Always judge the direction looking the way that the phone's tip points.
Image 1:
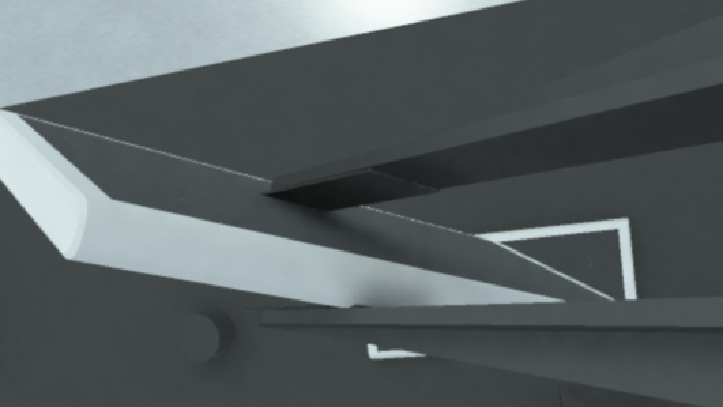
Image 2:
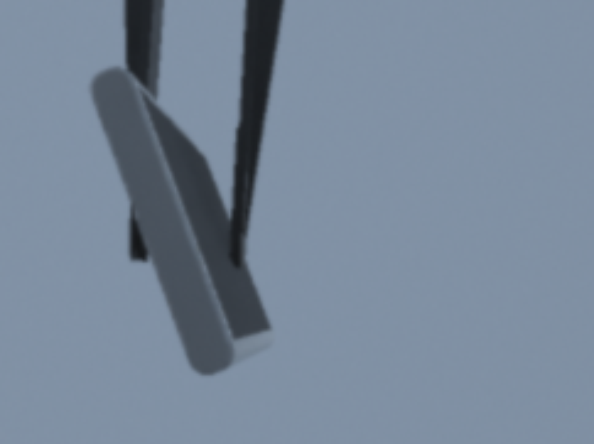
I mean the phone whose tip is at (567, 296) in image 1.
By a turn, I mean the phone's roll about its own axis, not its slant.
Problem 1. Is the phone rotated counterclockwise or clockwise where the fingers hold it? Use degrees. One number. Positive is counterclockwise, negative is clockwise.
-24
